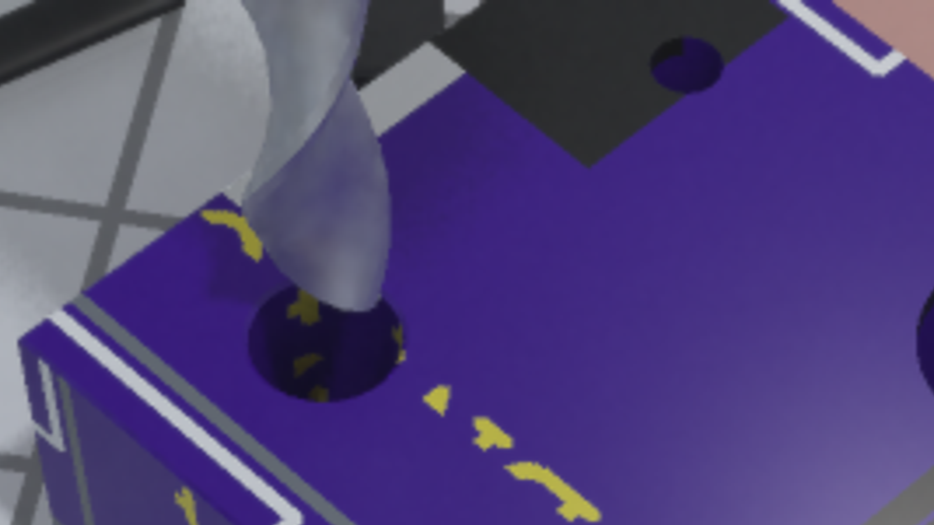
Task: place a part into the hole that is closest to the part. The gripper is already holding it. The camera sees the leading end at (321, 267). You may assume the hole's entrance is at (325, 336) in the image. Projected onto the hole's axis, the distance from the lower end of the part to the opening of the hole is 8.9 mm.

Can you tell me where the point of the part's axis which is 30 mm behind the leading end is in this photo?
(298, 26)

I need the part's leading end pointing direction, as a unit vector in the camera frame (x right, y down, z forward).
[-0.07, 0.50, 0.87]

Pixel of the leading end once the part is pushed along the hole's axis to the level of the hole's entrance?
(328, 333)

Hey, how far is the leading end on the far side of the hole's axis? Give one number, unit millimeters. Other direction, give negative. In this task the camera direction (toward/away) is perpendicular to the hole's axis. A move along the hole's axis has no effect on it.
0.3

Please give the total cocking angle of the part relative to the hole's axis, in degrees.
0°
